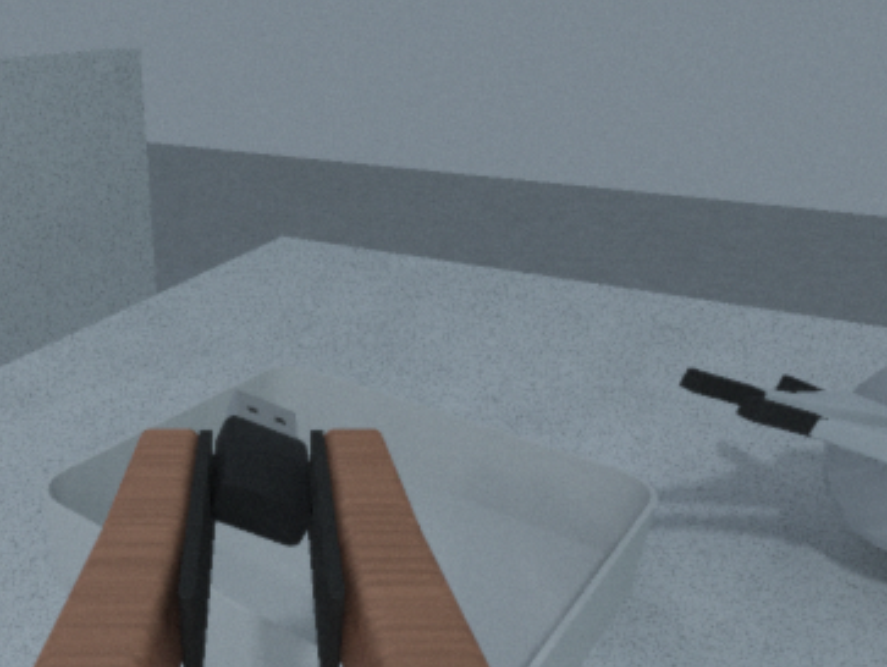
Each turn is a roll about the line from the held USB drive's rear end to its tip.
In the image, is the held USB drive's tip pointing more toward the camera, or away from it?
Away

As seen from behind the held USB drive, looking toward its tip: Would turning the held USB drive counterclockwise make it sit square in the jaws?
Yes
